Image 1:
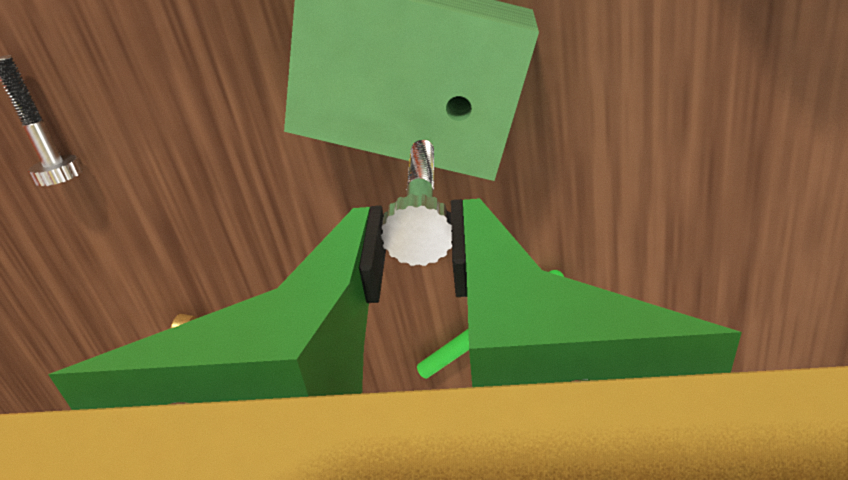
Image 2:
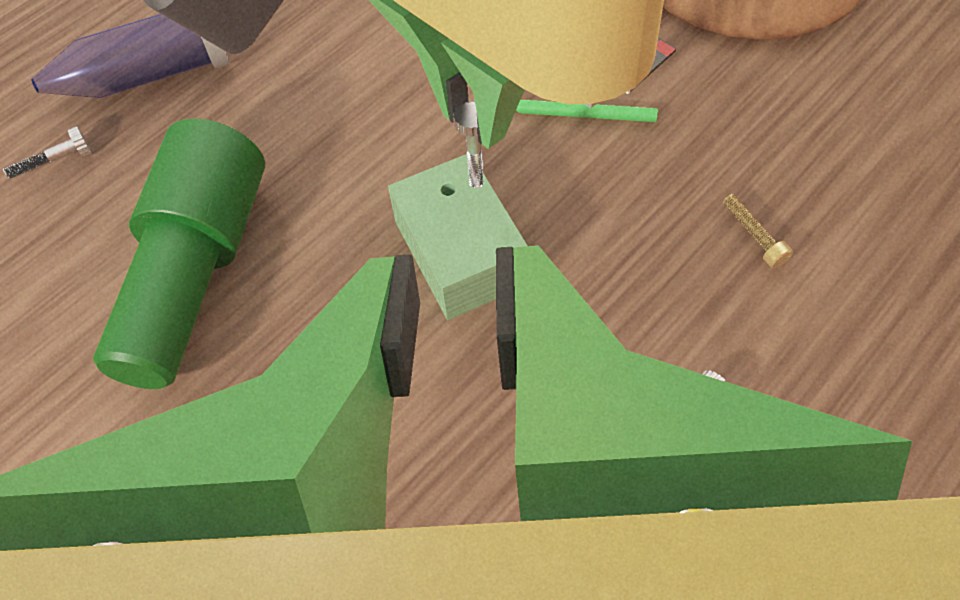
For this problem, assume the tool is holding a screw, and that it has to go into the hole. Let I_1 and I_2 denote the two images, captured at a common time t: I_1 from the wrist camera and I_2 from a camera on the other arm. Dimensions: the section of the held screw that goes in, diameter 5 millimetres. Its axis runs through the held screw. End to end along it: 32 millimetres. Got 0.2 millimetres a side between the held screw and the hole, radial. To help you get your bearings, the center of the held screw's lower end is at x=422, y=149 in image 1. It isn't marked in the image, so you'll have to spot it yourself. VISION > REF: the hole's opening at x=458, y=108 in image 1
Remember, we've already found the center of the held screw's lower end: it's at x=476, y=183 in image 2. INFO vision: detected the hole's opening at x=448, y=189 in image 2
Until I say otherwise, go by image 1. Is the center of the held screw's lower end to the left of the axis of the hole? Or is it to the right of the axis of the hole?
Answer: Left

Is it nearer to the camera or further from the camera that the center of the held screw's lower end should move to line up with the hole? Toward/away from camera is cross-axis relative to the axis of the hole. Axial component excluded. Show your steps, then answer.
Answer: Image 1: tip at x=422, y=149, hole at x=458, y=108
Image 2: tip at x=476, y=183, hole at x=448, y=189
Let g be the gap along the axis, d the offset away from image 1's camera, and s the offset to the right in image 1
s ≈ -5.5 mm
In image 1 it looks 9.5 mm out along the axis: 0.33 g + 0.94 d + 0.06 s = 9.5
In image 2 it looks 1.1 mm out along the axis: 0.6 g + 0.27 d + 0.75 s = 1.1
Solving: g = 4.8 mm, d = 8.8 mm
Answer: Nearer

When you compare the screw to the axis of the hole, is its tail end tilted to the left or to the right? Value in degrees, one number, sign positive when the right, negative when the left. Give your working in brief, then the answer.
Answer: Tip at x=422, y=149
30 mm back along its center line: x=417, y=229
If it were straight, that would be at x=402, y=221
The difference has a component of 16.3 px to the right
At about 6.04 px/mm, that's 16.3 / 6.04 = 2.7 mm
Its tail end leans asin(2.7 / 30) = 5° that way, so its tip points to the left
Answer: 5

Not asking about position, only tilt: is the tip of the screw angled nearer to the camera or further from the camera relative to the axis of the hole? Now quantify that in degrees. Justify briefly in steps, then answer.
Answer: Tip at x=422, y=149
30 mm back along its center line: x=417, y=229
If it were straight, that would be at x=402, y=221
The difference has a component of 5.8 px further from the camera
At about 5.16 px/mm, that's 5.8 / 5.16 = 1.1 mm
Its tail end leans asin(1.1 / 30) = 2° that way, so its tip points nearer to the camera
Answer: Nearer, 2 degrees
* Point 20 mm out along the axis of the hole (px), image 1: x=452, y=145
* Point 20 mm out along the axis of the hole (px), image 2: x=443, y=153
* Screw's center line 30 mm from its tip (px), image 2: x=472, y=119
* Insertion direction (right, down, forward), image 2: [0.04, 0.49, 0.87]
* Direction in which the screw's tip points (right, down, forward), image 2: [0.04, 0.57, 0.82]
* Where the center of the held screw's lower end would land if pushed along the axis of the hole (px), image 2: x=476, y=191
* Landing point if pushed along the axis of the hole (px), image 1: x=424, y=140
